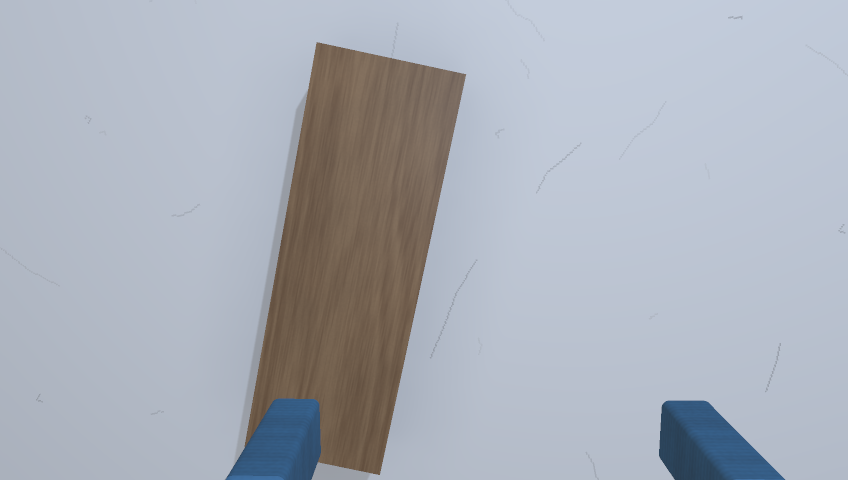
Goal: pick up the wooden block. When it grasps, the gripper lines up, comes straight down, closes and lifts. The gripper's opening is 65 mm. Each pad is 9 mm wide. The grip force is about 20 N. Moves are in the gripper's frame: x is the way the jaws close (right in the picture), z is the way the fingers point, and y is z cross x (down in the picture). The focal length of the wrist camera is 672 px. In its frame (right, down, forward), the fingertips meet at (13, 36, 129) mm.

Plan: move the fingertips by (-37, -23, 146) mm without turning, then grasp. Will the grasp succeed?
Yes

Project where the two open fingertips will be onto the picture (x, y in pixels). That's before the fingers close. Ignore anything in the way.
(289, 214) and (451, 214)
